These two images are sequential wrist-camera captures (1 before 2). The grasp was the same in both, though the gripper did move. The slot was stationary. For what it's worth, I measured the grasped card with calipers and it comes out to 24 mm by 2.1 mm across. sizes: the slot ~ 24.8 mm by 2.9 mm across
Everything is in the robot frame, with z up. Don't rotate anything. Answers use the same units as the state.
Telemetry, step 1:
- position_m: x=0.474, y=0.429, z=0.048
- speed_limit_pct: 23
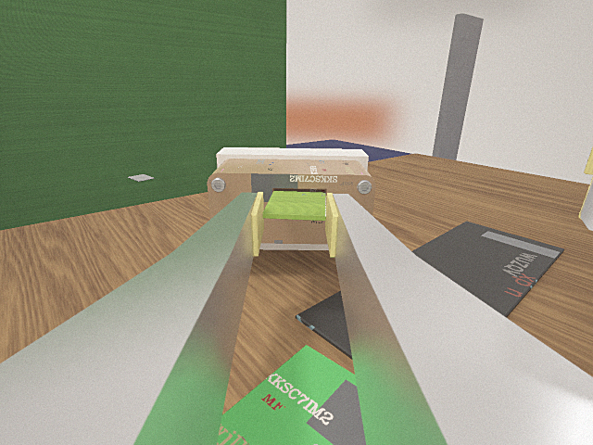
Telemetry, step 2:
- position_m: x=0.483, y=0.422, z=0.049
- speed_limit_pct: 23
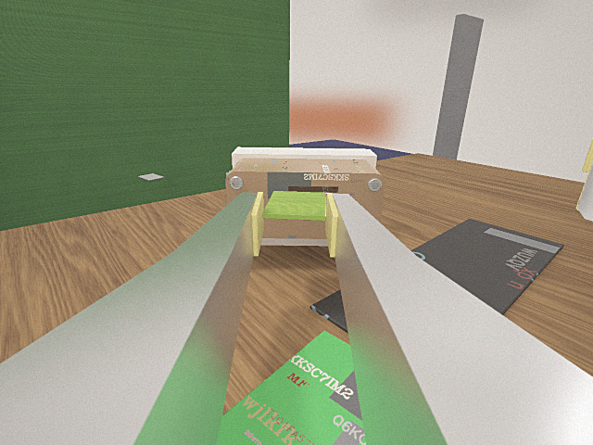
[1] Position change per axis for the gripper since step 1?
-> x=0.009, y=-0.007, z=0.001
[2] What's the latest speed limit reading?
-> 23%
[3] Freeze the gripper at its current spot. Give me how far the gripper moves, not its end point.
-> x=0.000, y=0.000, z=0.000
